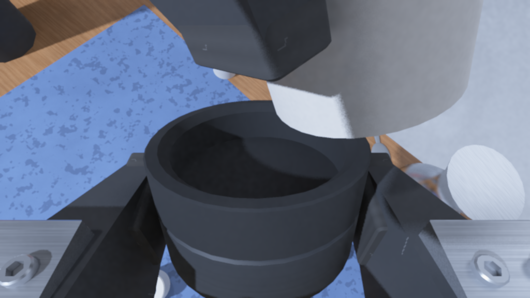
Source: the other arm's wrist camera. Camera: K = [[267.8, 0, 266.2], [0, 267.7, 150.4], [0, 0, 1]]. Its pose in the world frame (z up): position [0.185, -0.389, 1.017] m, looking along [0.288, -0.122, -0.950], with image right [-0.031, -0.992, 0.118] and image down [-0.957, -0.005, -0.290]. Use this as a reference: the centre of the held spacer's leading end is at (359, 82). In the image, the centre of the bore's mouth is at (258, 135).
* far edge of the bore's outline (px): (270, 105)
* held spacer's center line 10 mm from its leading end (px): (354, 30)
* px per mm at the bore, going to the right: 4.4
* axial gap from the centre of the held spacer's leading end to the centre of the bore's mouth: 12.3 mm
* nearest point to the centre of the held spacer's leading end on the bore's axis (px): (256, 80)
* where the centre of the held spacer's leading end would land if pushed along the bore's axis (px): (349, 138)

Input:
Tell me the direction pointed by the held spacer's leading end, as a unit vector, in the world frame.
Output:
[-0.55, -0.36, -0.75]

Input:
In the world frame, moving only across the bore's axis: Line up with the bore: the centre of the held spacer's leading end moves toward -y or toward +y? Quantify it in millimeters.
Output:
19.7 mm +y

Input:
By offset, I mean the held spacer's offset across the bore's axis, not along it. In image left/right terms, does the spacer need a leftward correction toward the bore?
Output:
Yes

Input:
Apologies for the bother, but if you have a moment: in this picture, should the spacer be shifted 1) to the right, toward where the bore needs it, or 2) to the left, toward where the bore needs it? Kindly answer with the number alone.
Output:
2

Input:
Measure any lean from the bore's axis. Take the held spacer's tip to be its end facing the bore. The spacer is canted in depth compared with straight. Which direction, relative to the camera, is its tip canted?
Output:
Away from the camera

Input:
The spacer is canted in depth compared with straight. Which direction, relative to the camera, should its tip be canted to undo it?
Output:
Toward the camera

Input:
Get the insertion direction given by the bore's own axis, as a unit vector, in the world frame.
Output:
[-0.68, -0.07, -0.73]
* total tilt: 18.6°
